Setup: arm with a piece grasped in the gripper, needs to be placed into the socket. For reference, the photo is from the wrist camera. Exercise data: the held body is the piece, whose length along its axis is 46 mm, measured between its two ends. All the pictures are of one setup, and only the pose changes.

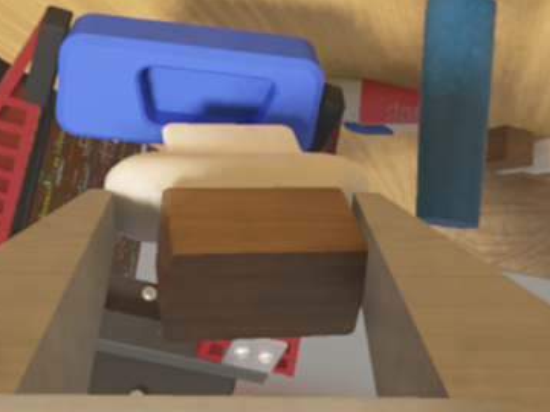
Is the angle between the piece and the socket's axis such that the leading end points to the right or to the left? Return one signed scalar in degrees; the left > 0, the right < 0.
8

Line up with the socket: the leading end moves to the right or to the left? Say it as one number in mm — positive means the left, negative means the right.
4.6

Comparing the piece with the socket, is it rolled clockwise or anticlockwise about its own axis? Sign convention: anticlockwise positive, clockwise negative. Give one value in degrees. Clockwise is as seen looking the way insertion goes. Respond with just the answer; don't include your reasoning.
1

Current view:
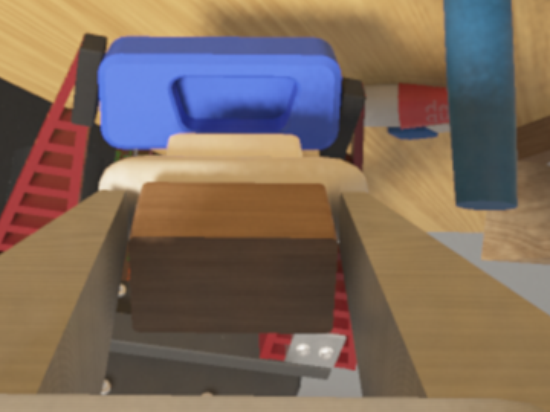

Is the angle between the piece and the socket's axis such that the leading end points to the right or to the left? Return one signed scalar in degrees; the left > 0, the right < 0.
0

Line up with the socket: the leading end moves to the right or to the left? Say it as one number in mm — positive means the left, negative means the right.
0.0

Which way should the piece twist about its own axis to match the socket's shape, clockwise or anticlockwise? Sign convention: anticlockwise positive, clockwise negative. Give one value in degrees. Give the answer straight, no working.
0

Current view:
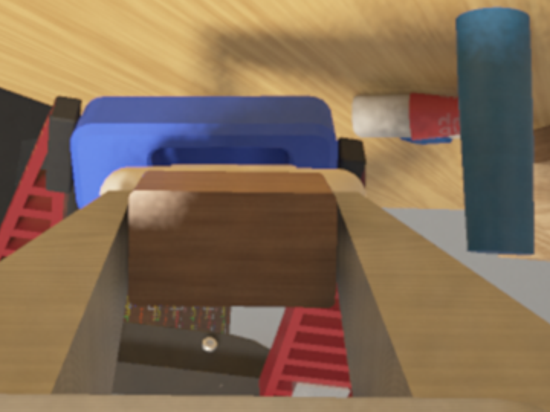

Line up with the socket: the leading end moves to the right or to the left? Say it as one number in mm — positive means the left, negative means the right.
3.2

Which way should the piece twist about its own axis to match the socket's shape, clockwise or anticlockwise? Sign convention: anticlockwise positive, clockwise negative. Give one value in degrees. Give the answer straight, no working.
1

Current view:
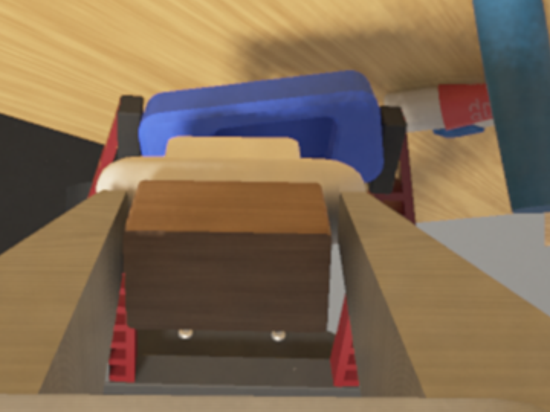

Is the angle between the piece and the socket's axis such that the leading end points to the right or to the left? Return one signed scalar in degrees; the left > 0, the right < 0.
-1

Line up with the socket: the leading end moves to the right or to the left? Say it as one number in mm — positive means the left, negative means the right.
-10.5

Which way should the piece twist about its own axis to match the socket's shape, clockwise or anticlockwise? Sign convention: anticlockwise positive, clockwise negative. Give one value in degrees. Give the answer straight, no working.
8

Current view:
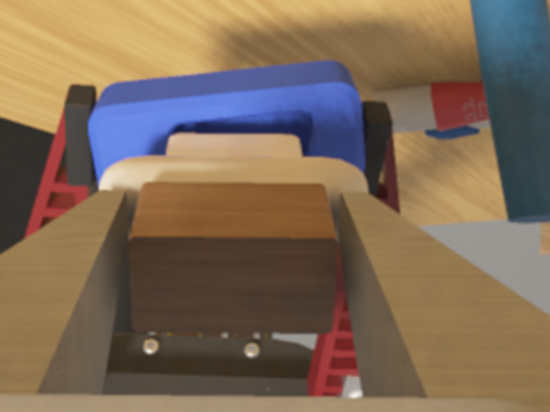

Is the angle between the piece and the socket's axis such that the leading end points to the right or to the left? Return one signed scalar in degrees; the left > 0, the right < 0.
0

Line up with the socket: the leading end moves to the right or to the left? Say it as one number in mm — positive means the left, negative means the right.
-2.3

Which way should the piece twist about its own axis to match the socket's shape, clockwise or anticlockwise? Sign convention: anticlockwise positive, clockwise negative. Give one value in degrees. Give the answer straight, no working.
7

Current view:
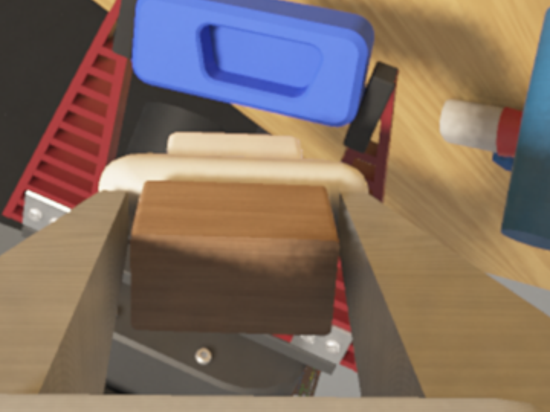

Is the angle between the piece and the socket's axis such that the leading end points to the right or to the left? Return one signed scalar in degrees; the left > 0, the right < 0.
17

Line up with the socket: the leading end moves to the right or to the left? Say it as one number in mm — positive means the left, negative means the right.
3.8

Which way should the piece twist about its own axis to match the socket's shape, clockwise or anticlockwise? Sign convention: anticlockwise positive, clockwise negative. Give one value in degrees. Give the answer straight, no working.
-5

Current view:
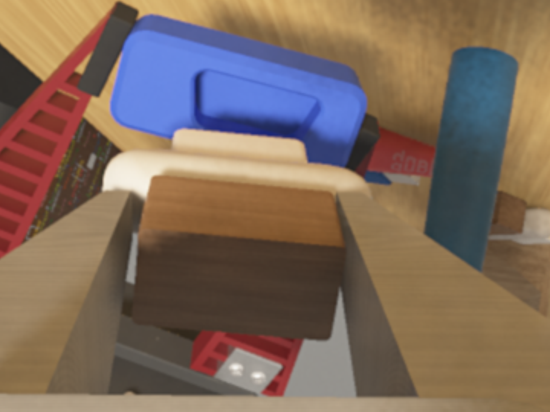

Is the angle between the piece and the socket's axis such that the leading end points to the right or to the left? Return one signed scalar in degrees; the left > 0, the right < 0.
0

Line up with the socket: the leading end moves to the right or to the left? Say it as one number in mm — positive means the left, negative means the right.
-3.7

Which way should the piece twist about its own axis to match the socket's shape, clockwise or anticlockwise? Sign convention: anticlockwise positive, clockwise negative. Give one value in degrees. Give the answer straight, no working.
-9

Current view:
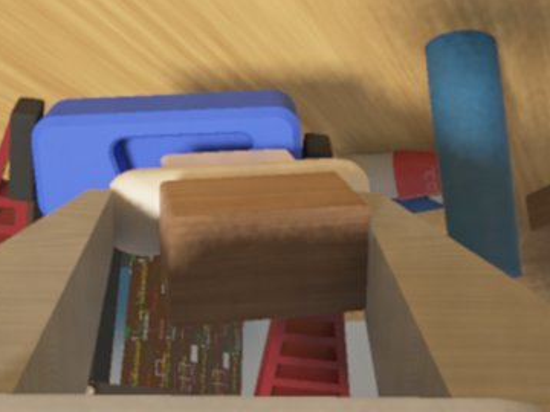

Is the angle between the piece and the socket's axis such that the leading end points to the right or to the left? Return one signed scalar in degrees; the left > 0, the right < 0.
10

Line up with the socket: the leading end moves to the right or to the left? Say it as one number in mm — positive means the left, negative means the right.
9.4

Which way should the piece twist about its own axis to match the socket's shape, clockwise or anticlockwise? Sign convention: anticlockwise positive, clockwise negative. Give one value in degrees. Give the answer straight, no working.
3
